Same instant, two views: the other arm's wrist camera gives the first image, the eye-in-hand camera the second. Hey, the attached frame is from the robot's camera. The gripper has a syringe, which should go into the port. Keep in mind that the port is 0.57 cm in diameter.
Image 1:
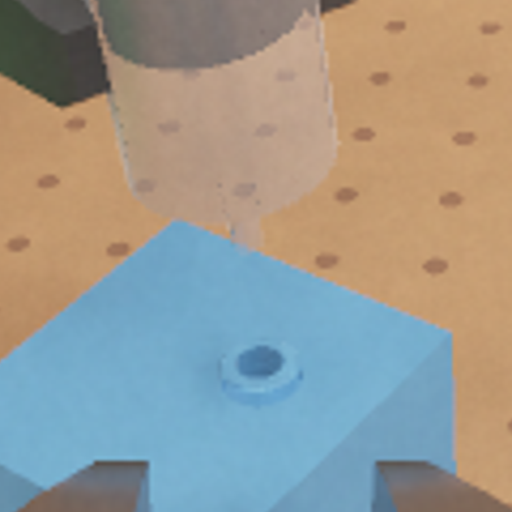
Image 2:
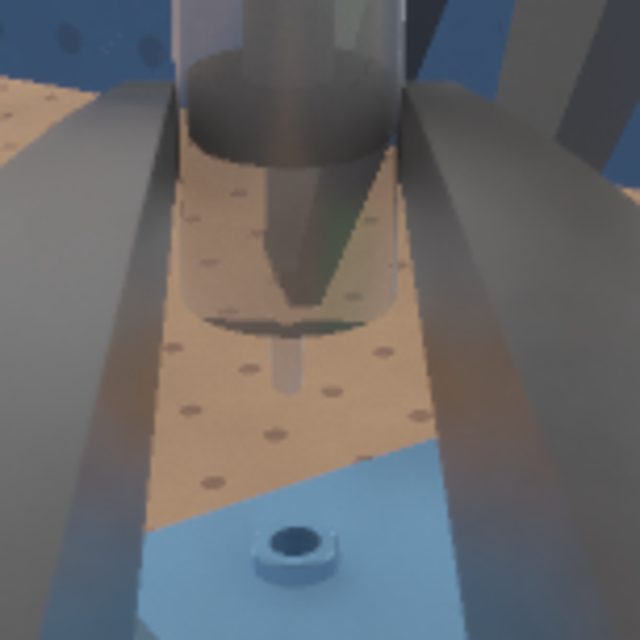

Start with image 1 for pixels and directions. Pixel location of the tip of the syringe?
(248, 244)

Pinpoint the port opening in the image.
(259, 362)

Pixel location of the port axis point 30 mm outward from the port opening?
(231, 145)

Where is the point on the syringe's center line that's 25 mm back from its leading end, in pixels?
(209, 43)

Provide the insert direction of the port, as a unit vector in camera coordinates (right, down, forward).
[0.11, 0.69, 0.72]

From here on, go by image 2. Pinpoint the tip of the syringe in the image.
(287, 387)

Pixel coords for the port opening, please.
(295, 541)

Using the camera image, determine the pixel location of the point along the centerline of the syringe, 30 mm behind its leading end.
(288, 117)

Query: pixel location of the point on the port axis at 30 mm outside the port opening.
(282, 286)

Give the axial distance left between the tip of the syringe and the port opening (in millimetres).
18 mm

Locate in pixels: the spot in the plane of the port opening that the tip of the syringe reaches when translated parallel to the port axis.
(294, 535)

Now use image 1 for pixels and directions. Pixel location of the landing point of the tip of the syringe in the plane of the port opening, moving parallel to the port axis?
(264, 368)

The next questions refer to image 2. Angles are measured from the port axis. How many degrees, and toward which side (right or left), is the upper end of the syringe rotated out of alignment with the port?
3° to the right

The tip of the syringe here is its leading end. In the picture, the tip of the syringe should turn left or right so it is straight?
right

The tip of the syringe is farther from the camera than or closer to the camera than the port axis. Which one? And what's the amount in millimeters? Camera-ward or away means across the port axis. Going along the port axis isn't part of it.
Farther, 1 mm

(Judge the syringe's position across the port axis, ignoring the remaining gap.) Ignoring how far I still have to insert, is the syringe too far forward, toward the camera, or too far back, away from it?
It's too far back.
